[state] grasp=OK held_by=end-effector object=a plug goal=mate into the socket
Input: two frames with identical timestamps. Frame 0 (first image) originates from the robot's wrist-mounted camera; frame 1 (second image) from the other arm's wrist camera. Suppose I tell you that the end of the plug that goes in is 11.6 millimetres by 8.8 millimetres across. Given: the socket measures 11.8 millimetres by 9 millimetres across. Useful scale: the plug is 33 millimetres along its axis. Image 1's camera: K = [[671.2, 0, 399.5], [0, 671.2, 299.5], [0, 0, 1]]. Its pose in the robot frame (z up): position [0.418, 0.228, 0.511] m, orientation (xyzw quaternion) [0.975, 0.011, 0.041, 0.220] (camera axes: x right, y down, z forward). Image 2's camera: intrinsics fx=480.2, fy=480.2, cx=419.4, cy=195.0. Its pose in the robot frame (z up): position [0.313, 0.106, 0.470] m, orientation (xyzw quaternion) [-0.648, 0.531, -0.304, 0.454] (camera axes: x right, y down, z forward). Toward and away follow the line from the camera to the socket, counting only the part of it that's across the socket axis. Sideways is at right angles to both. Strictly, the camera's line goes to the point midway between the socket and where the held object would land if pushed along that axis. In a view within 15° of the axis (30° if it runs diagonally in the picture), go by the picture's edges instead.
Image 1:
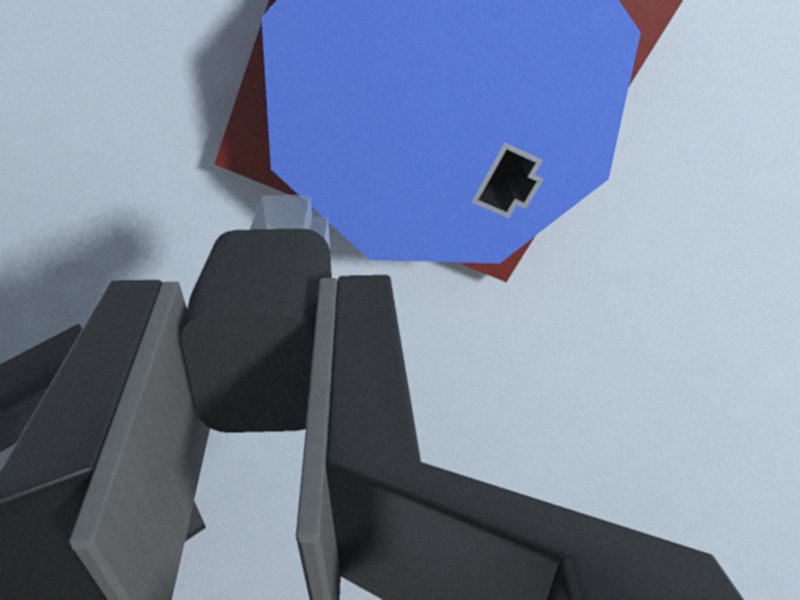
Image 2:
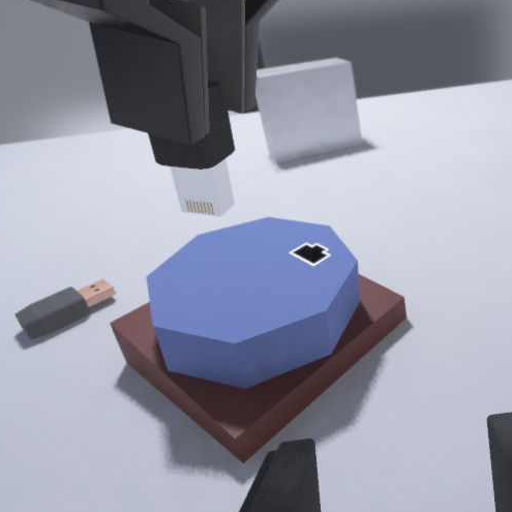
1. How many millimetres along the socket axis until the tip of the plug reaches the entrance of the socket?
39.5 mm

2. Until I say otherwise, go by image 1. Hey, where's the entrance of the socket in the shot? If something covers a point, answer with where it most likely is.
(506, 181)

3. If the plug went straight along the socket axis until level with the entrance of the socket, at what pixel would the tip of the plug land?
(313, 142)

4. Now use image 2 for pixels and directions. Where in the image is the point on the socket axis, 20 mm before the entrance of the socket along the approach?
(304, 207)

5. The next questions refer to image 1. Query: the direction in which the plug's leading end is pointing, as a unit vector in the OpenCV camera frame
[-0.03, -0.53, 0.85]

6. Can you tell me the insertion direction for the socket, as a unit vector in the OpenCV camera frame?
[-0.03, -0.53, 0.85]

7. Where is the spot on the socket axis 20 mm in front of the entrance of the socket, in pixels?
(525, 224)

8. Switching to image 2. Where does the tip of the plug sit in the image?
(208, 208)

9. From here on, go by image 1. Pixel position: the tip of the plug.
(290, 232)

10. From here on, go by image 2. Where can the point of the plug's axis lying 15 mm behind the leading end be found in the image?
(197, 157)

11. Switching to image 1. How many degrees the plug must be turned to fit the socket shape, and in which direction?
25° clockwise

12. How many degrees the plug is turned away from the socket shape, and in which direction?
25° counterclockwise

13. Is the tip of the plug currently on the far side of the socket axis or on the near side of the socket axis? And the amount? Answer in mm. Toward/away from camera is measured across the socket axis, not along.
near side, 12.9 mm

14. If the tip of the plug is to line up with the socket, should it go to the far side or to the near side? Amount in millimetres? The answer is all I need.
far side, 12.9 mm

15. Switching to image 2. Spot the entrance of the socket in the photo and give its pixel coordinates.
(309, 254)

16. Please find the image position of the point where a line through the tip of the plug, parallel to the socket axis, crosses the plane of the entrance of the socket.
(234, 320)

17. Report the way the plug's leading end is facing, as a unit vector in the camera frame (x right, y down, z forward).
[-0.01, 0.88, 0.47]

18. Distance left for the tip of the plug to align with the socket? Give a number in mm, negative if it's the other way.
-27.4

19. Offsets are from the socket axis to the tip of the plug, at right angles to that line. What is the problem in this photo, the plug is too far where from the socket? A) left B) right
A
